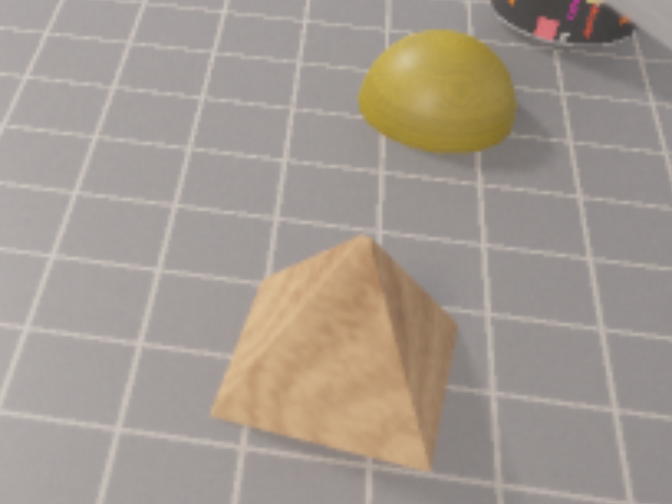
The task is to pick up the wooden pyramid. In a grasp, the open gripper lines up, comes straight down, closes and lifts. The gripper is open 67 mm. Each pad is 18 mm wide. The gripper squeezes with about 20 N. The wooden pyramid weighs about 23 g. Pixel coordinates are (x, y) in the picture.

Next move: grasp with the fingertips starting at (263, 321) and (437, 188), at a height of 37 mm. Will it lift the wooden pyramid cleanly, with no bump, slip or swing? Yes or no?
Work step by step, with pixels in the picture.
Way in: clear.
The fingers overlap it by 3 mm from their tips.
They meet a corner or a slope.
That's too steep for friction to hold.
Answer: No
